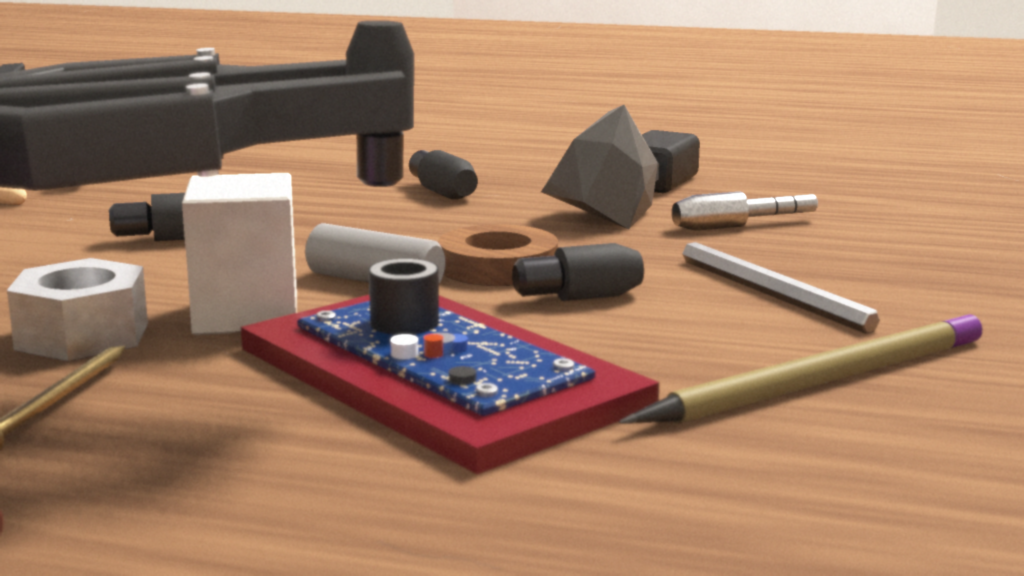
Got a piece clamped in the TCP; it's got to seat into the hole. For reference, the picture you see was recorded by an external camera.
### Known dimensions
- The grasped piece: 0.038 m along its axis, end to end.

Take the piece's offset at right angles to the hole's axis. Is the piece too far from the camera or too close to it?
Too close to the camera, by 13.8 mm.
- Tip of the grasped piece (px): [380, 183]
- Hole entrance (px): [403, 268]
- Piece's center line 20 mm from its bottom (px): [380, 101]
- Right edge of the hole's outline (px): [426, 268]
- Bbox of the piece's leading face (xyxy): [363, 179, 396, 187]
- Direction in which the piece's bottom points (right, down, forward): [-0.03, 0.95, 0.31]
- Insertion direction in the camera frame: [-0.01, 0.95, 0.31]
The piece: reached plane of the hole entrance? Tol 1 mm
No
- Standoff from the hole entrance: 26.2 mm
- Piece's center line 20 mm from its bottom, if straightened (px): [377, 101]
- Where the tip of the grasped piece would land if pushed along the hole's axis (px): [382, 285]
